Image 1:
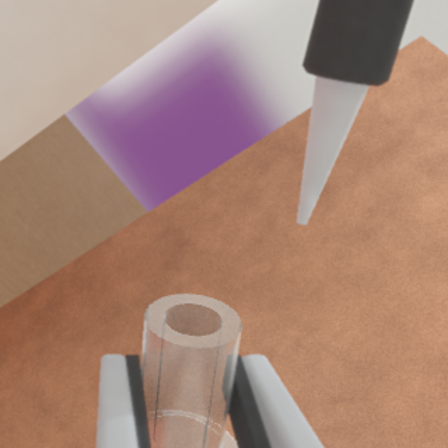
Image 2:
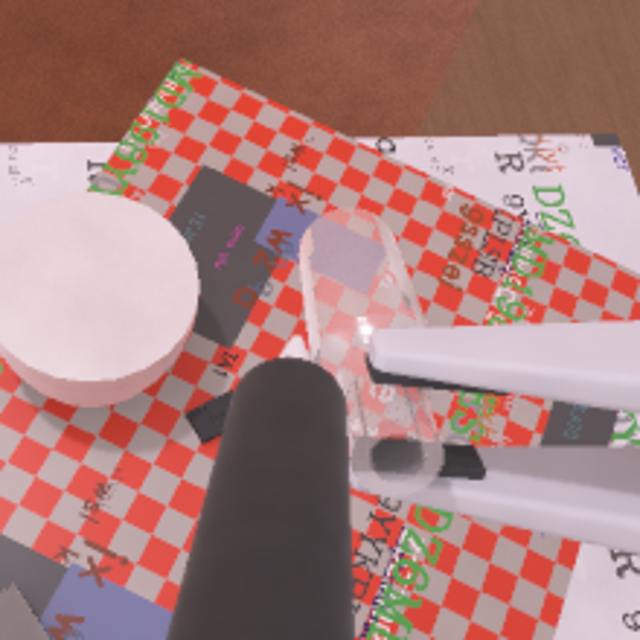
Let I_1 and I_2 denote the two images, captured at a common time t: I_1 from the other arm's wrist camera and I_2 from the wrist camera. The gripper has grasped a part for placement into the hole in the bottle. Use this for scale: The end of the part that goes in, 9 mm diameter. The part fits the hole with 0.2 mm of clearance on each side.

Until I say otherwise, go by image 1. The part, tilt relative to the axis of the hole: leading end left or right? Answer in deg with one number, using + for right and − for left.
-5.2
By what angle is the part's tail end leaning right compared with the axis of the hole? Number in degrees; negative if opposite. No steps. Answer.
5.2
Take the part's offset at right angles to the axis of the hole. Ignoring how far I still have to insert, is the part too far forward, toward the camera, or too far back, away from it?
It's too far back.
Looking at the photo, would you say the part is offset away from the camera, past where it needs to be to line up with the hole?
Yes
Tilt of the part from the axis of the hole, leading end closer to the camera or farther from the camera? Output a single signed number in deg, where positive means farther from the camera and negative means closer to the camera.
-7.7
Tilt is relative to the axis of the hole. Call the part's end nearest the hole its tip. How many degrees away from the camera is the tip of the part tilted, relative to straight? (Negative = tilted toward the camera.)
-7.7°
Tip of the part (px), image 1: (301,222)
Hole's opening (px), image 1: (192,319)
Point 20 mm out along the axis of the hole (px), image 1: (205,206)
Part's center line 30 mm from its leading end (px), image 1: (349,55)
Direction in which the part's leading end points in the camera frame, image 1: [-0.14, 0.91, 0.40]
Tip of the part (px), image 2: (297,341)
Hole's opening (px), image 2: (397,458)
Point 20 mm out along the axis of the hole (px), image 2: (415,533)
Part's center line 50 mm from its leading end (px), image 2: (278,502)
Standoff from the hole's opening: 0.0074 m
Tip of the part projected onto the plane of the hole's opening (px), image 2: (295,319)
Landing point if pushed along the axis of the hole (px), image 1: (294,257)
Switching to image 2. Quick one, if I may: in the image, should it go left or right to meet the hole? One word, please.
right
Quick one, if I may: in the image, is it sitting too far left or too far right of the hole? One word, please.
left
